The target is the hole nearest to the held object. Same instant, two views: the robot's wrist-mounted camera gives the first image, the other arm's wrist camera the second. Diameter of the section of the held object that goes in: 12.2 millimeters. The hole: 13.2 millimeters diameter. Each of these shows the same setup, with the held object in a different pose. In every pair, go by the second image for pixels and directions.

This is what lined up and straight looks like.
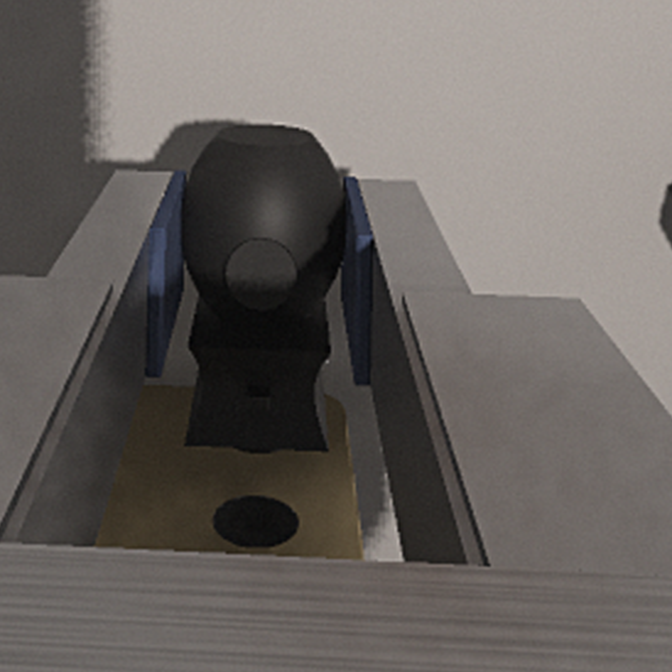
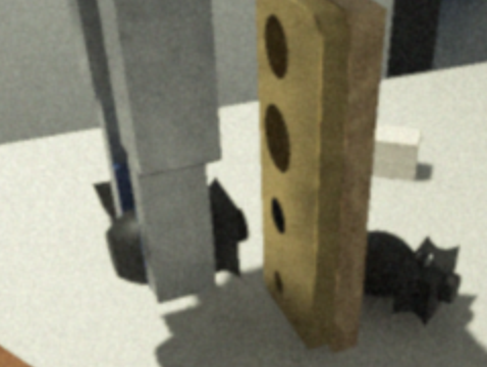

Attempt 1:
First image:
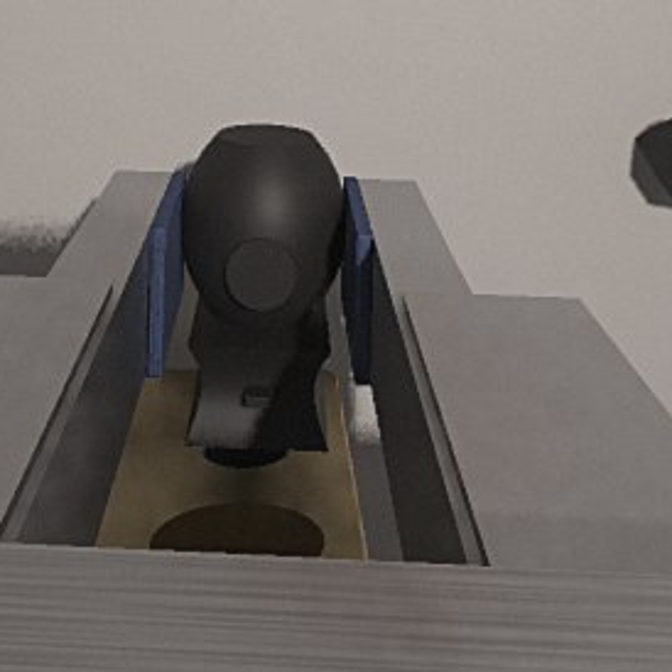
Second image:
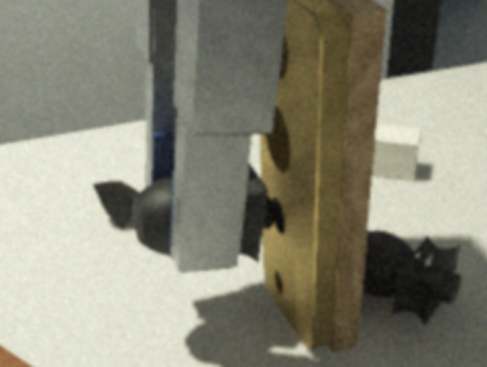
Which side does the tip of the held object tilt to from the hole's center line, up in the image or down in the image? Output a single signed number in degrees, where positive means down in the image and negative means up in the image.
9

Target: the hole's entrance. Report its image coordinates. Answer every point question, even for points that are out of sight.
[278, 216]

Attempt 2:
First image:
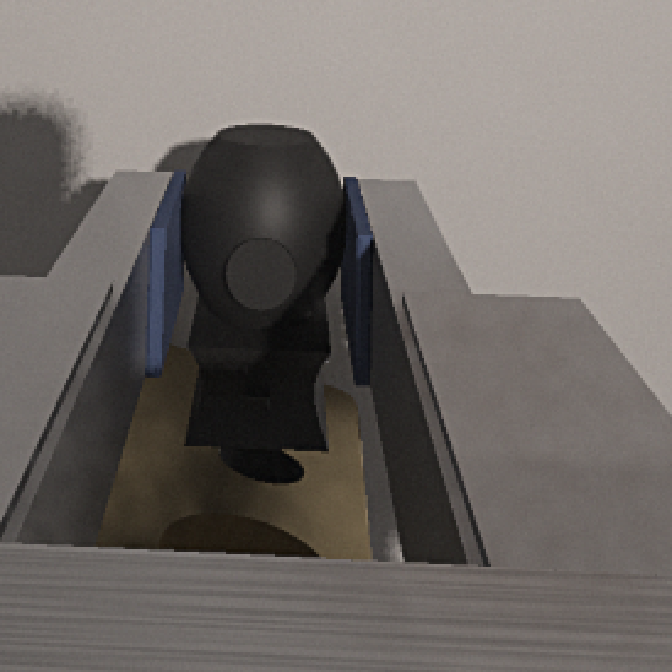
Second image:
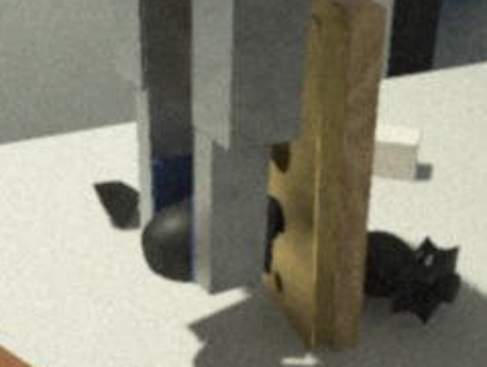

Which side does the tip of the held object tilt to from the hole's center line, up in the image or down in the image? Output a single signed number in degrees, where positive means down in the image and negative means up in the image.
0

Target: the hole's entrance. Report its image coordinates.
[278, 216]

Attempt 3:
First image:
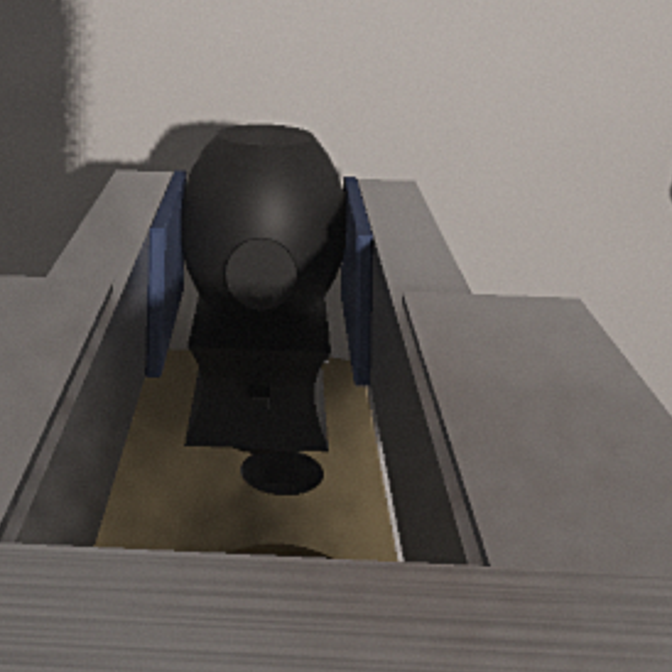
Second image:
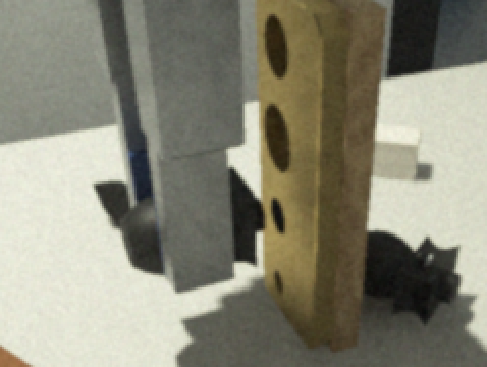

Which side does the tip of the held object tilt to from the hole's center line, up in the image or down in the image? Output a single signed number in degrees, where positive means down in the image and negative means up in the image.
0

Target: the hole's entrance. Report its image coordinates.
[278, 216]
